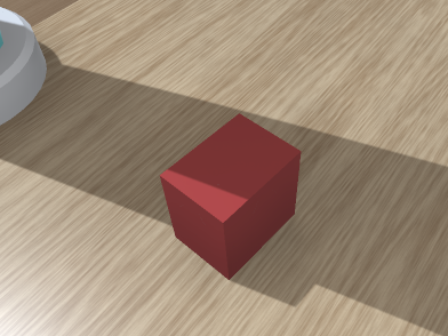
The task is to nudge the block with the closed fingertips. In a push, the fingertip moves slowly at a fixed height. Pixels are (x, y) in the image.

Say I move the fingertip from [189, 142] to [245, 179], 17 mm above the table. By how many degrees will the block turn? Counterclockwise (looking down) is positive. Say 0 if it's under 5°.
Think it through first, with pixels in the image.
In the image, it goes mostly right.
The center of mass is at [234, 196].
The push's line passes above the center of mass.
Pushing right, above the center of mass, turns it clockwise.
Answer: -39
